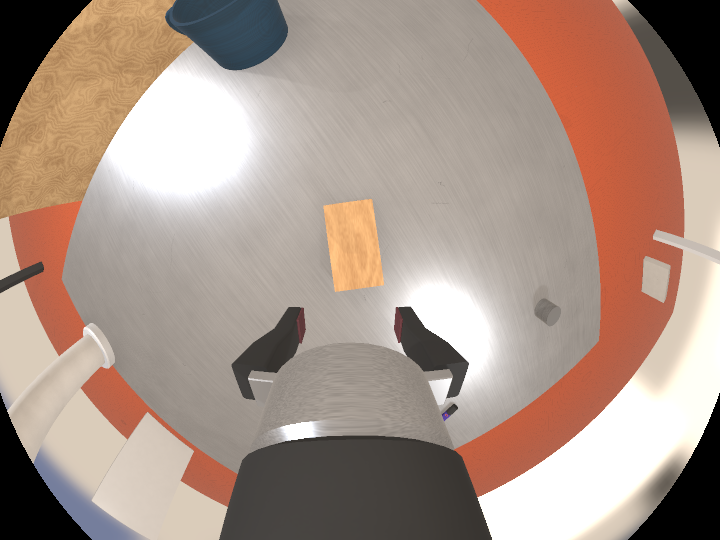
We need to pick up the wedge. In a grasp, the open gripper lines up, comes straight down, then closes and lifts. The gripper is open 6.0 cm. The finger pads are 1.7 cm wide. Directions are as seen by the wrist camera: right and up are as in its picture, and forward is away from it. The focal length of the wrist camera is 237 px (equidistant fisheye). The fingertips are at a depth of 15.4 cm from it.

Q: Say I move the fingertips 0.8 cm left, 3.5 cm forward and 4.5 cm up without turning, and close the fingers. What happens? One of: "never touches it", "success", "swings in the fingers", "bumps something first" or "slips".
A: never touches it

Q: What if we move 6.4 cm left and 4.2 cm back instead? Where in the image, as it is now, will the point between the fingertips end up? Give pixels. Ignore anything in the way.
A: (228, 329)

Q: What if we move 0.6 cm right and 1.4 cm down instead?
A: (358, 339)

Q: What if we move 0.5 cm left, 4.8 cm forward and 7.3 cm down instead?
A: (346, 383)

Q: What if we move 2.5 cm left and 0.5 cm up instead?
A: (311, 310)

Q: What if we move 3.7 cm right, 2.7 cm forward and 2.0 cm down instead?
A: (398, 336)

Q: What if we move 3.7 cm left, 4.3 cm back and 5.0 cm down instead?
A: (283, 415)

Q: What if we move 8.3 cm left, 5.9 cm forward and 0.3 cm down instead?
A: (266, 307)

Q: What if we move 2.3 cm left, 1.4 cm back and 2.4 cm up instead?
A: (310, 284)
